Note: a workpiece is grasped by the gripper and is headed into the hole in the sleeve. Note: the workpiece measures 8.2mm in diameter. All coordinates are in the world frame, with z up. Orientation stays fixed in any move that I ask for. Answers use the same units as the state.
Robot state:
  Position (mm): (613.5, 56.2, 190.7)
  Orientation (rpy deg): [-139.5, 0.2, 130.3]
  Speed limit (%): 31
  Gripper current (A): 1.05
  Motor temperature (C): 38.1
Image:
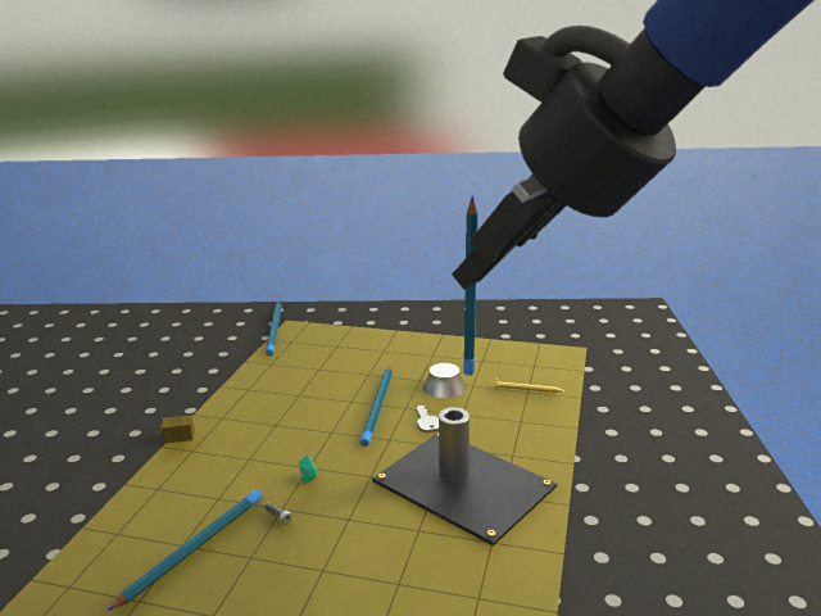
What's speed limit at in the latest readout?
31%

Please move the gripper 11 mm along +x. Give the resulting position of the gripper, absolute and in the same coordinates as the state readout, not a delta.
(624.5, 56.2, 190.7)
